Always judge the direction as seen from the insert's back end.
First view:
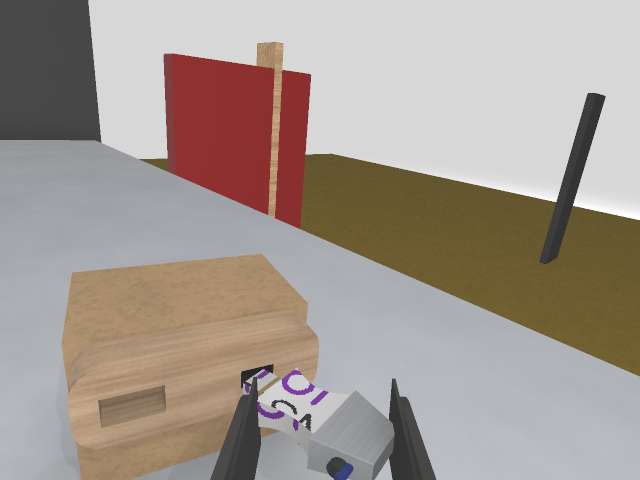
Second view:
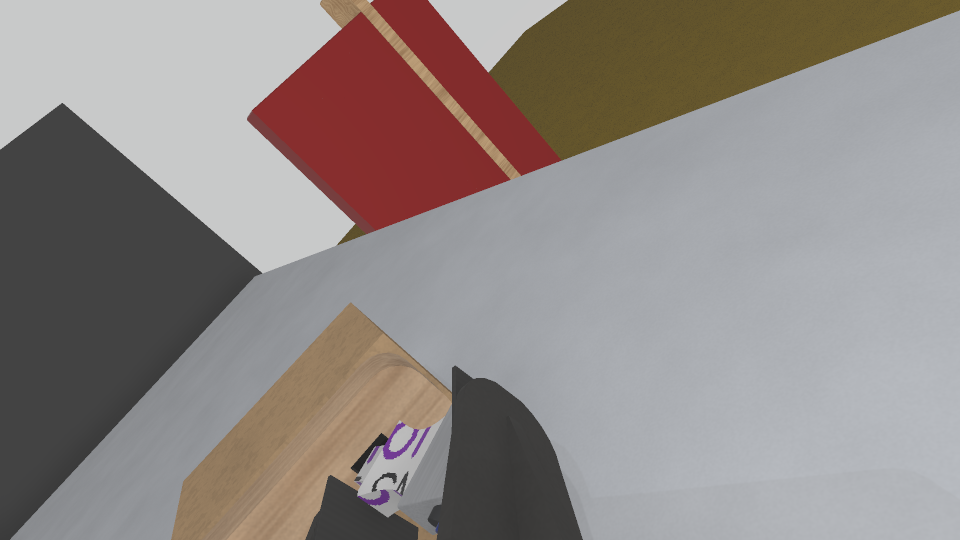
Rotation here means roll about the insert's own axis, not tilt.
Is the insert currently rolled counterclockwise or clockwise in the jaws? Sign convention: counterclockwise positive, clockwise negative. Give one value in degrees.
-7
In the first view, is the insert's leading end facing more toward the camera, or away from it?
away
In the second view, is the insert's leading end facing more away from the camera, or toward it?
away
